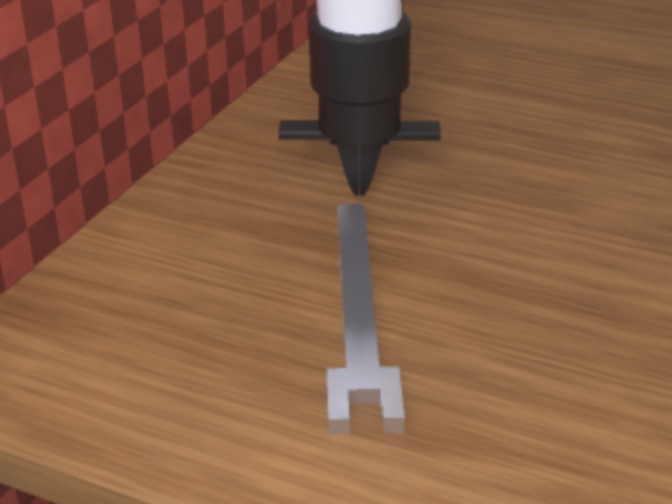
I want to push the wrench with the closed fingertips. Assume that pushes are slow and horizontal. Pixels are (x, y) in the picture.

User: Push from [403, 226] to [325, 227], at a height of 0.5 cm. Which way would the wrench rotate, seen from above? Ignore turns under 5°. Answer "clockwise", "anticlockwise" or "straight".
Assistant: anticlockwise
